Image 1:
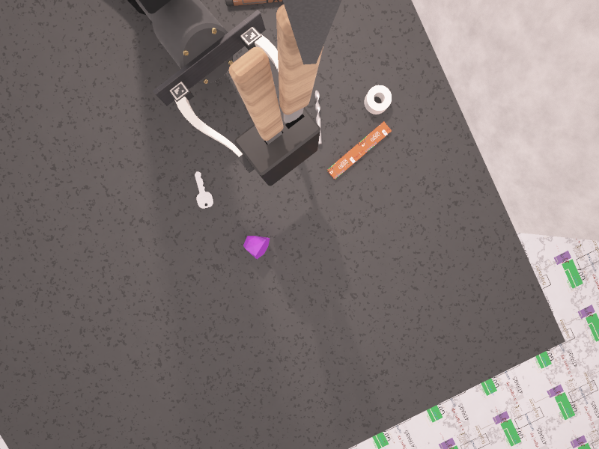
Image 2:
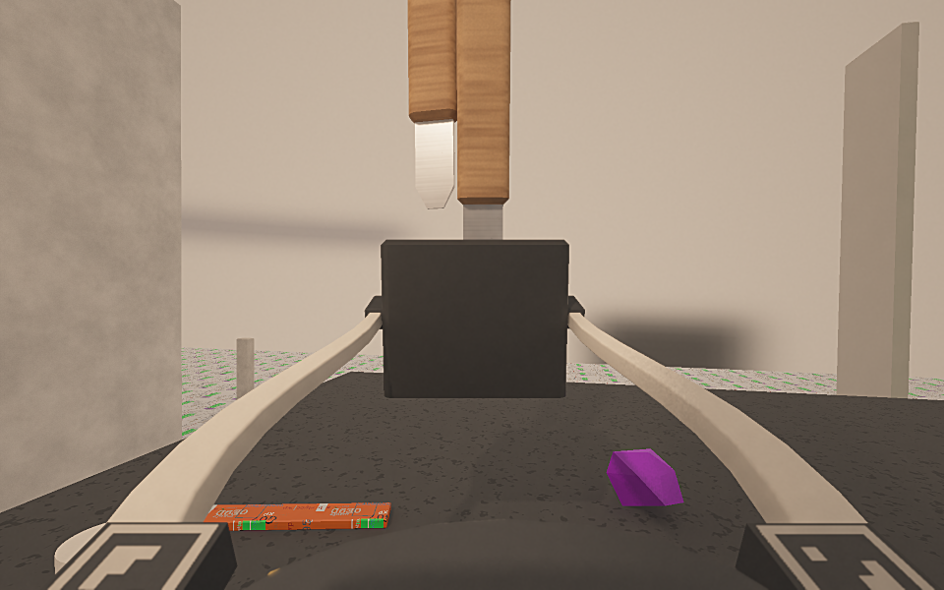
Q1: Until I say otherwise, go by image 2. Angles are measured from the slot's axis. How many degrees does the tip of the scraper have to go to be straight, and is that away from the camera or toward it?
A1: 7.4°, away from the camera
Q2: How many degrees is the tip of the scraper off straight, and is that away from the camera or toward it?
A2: 7.4°, toward the camera
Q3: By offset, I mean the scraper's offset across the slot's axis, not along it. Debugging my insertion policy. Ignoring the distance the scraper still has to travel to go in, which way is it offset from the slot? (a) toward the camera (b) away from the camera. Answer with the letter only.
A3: b
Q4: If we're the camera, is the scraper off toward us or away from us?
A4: away from us
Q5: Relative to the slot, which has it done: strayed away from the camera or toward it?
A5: away
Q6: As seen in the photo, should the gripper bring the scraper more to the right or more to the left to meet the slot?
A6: It should bring it more to the left.
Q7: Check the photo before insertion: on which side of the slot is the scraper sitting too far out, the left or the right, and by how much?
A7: The right, 4.1 mm
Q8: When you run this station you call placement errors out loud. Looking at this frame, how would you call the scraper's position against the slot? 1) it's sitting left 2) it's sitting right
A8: 2
